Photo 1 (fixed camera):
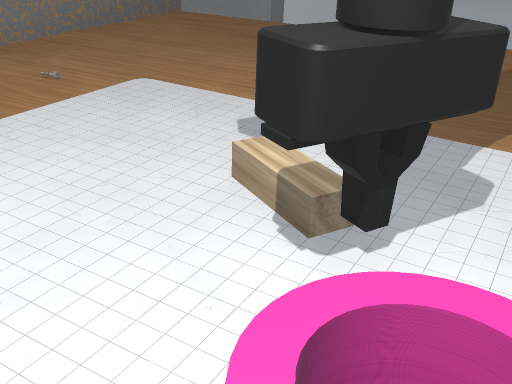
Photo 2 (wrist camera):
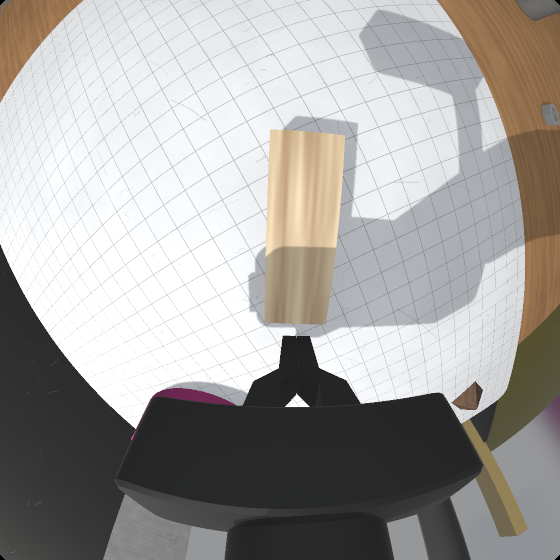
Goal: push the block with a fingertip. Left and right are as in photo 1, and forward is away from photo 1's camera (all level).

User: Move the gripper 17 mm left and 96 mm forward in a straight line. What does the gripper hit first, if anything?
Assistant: The block
